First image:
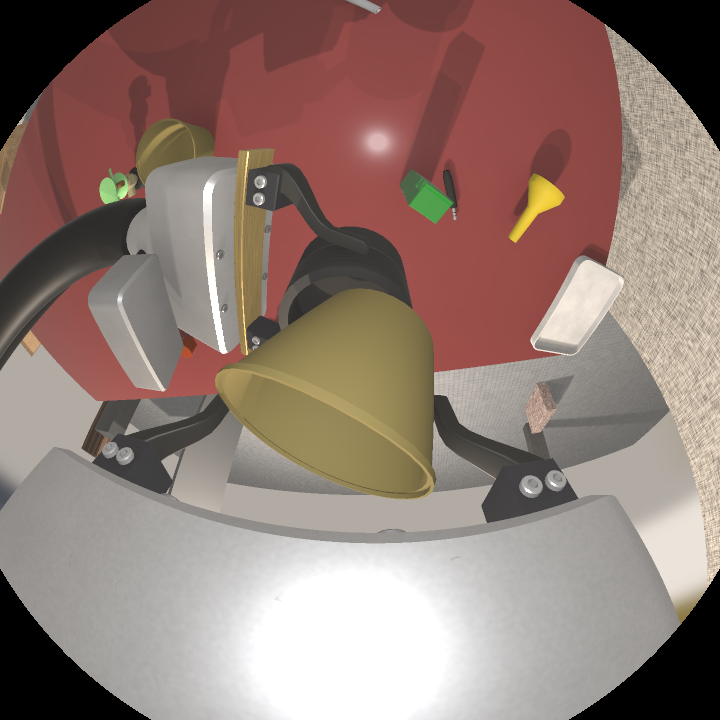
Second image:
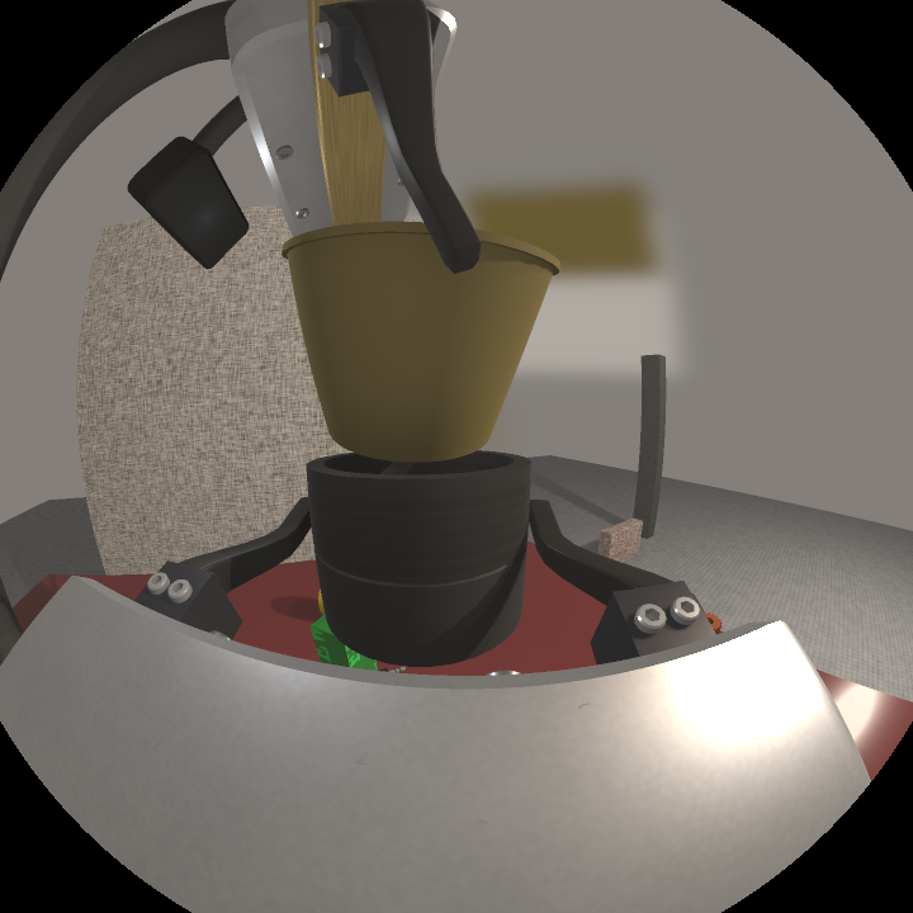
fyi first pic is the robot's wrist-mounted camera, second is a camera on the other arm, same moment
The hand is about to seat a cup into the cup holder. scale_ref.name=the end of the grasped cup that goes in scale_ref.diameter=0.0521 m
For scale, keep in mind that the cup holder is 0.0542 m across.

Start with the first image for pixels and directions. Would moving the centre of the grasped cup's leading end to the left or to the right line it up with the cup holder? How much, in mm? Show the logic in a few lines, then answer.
Leading end at (373, 340), cup holder at (345, 327)
Gap along the axis ≈ 9.7 mm
Pushed straight in, it lands at (373, 325)
Its miss has a component of 28.0 px to the right
Scale that way ≈ 2.18 px/mm
Offset = 28.0 / 2.18 = 12.8 mm
=> 12.8 mm left

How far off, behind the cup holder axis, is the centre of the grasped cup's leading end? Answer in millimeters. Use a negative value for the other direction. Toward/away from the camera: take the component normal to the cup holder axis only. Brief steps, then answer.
The first image: leading end at (373, 340), cup holder at (345, 327)
The second image: leading end at (409, 424), cup holder at (418, 458)
Let g be the gap along the axis, d the offset away from the first image's camera, and s the offset to the right in the first image
s ≈ 12.8 mm
In the first image it looks 4.5 mm out along the axis: 0.67 g + 0.74 d - 0.06 s = 4.5
In the second image it looks 11.2 mm out along the axis: 0.99 g + 0.01 d + 0.12 s = 11.2
Solving: g = 9.8 mm, d = -1.7 mm
=> -1.7

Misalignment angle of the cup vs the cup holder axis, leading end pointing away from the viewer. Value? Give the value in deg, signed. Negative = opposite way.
-2
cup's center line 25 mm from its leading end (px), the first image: (350, 385)
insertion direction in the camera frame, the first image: [0.03, -0.75, 0.66]
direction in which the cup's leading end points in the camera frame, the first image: [0.38, -0.71, 0.60]
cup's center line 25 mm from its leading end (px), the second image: (413, 346)
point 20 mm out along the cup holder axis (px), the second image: (418, 388)
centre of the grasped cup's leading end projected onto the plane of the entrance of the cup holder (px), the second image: (410, 454)
